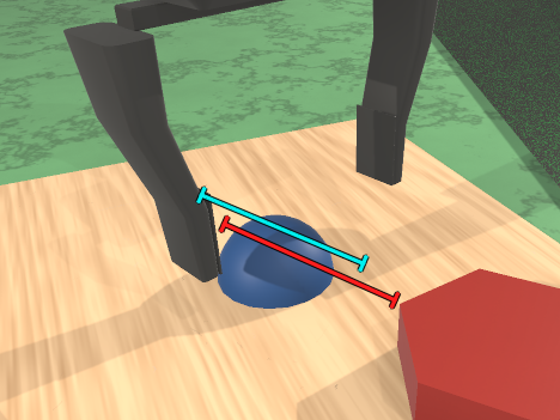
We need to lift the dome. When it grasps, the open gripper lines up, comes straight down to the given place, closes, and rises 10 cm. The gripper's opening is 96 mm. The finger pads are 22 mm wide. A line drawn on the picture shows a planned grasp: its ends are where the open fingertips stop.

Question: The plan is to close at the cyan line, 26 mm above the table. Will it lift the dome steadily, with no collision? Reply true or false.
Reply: false
